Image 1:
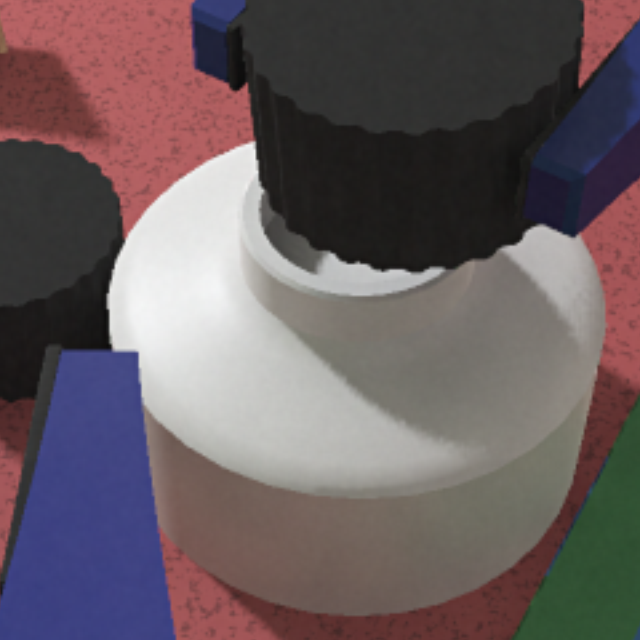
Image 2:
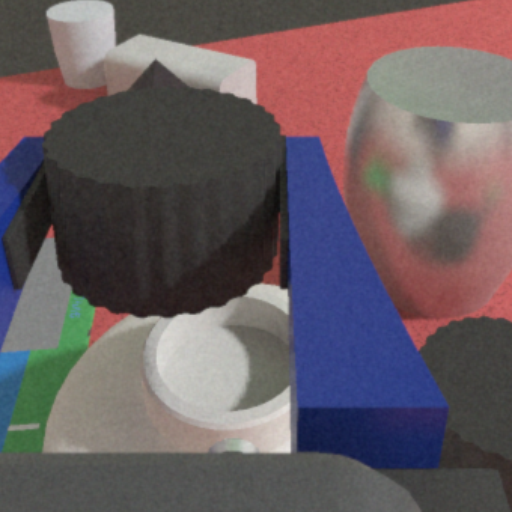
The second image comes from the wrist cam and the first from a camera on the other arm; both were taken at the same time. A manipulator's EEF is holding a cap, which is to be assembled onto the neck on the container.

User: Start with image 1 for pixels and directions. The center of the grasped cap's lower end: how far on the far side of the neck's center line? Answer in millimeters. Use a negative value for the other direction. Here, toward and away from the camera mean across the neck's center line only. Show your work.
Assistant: Image 1: bottom at (411, 153), neck at (358, 209)
Image 2: bottom at (170, 245), neck at (230, 348)
Let g be the gap along the axis, d the offset away from image 1's camera, and s the offset to the right in image 1
s ≈ 7.4 mm
In image 1 it looks 8.1 mm out along the axis: 0.71 g + 0.7 d - 0.02 s = 8.1
In image 2 it looks 20.3 mm out along the axis: 0.68 g - 0.67 d - 0.31 s = 20.3
Solving: g = 22.4 mm, d = -11.0 mm
=> -11.0
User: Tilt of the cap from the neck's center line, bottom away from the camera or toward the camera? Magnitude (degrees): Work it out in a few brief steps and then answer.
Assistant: If it were straight, the cap would be seen about 47° from end-on
It's seen about 44° from end-on
Its top leans 47 - 44 = 3° toward the camera, so its bottom points away from the camera
=> 3° away
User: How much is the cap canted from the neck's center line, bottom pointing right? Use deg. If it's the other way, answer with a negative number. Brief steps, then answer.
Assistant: Bottom at (411, 153)
20 mm back along its center line: (410, 46)
If it were straight, that would be at (420, 40)
The difference has a component of 9.3 px left
At about 7.73 px/mm, that's 9.3 / 7.73 = 1.2 mm
Its top leans asin(1.2 / 20) = 3° that way, so its bottom points right
=> 3
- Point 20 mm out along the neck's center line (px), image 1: (362, 112)
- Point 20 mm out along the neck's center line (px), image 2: (227, 274)
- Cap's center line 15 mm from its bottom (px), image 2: (167, 180)
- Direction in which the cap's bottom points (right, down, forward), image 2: [-0.02, 0.92, 0.40]
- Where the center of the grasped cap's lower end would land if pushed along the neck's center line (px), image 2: (177, 327)
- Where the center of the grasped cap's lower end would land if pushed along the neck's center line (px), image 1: (403, 263)
